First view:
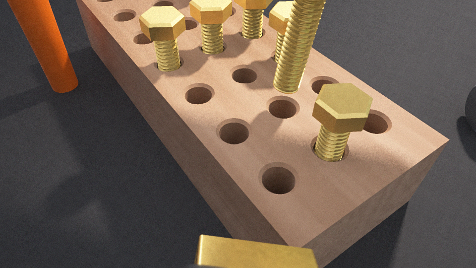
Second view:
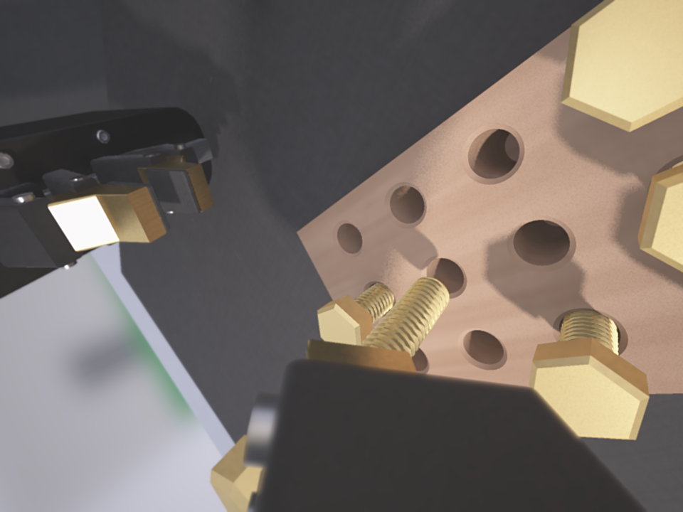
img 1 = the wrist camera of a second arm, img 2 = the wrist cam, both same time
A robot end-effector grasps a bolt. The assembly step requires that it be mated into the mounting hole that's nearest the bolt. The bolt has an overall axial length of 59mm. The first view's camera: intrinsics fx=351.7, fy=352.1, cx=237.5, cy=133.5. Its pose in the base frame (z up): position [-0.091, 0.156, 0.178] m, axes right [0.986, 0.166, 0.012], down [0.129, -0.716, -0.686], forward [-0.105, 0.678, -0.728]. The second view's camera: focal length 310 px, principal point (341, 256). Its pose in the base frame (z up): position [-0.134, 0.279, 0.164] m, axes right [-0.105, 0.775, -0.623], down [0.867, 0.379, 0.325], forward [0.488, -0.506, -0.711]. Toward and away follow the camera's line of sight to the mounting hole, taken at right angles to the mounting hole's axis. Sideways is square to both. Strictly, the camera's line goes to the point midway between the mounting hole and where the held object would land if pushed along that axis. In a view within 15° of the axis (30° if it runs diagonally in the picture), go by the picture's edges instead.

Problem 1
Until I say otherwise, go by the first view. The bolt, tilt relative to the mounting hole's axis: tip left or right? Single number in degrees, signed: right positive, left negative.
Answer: -6.1

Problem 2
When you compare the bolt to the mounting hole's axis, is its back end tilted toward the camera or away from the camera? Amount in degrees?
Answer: away, 3.0°

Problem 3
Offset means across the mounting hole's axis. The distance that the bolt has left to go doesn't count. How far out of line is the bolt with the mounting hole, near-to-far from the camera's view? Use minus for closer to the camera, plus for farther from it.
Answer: +1 mm

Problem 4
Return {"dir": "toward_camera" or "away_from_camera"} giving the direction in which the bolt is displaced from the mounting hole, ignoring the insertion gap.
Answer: {"dir": "away_from_camera"}
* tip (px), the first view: (285, 86)
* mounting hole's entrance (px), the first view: (282, 106)
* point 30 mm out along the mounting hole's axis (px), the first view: (292, 38)
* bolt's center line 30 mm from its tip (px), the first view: (307, 8)
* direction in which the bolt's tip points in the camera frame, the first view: [-0.13, 0.70, 0.70]
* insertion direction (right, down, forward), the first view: [-0.01, 0.69, 0.73]
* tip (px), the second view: (431, 292)
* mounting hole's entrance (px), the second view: (442, 277)
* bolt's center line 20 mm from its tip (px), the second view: (394, 340)
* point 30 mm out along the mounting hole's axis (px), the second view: (387, 330)
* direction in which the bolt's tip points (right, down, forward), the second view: [0.59, -0.43, 0.68]
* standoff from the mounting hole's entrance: 10 mm
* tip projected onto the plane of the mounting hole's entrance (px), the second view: (445, 278)
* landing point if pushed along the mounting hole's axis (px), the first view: (282, 105)
